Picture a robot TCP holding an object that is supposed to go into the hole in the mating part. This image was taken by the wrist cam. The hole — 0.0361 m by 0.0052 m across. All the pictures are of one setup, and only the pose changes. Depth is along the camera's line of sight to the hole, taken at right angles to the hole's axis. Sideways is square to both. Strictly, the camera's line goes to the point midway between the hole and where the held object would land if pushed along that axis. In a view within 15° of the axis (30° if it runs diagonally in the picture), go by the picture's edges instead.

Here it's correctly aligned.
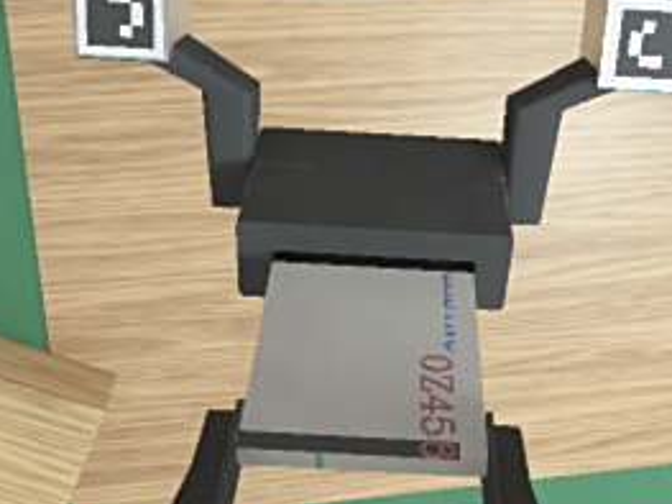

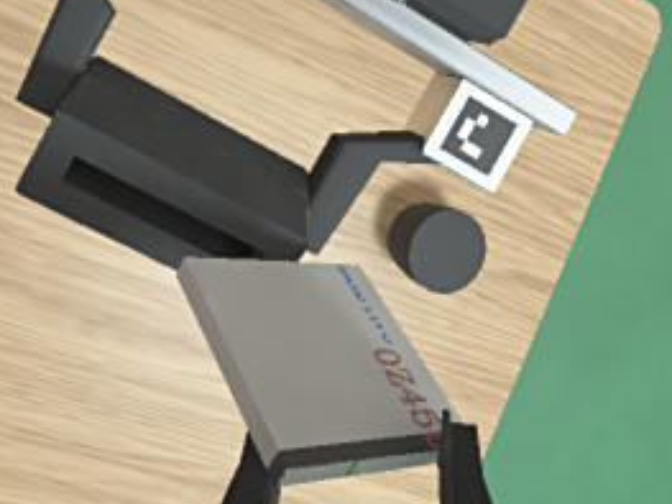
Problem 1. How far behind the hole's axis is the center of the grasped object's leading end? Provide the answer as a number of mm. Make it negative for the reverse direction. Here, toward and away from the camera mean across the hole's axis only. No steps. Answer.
2
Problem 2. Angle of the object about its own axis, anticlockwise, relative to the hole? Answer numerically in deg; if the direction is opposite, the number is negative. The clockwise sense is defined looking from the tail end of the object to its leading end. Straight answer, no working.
7
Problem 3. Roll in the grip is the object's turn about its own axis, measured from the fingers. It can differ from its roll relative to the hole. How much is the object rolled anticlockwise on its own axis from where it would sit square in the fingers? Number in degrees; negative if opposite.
-28
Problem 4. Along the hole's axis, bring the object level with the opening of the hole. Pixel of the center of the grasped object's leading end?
[274, 244]
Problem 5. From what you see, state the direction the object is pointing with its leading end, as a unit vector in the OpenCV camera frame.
[-0.46, -0.62, 0.63]

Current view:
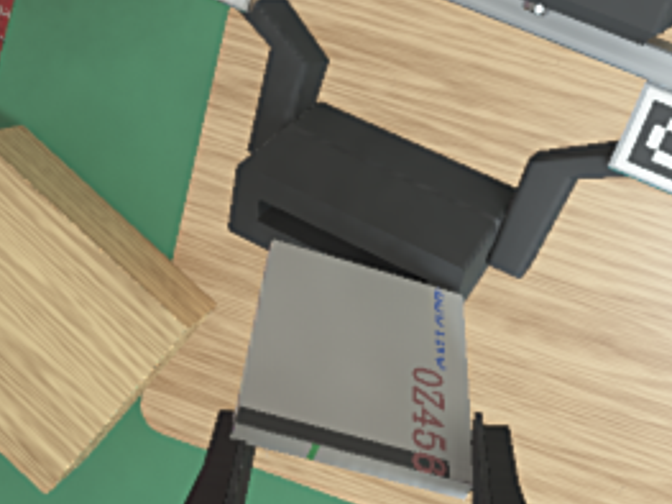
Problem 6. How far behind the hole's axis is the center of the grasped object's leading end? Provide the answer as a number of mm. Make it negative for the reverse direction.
-8
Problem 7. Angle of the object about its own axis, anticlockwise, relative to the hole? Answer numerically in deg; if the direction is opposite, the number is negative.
-8
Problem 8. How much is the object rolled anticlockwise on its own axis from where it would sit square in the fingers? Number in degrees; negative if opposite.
-17
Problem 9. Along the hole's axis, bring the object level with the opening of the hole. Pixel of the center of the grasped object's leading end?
[388, 249]
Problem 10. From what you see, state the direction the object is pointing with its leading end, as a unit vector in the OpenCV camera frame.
[0.03, -0.56, 0.83]
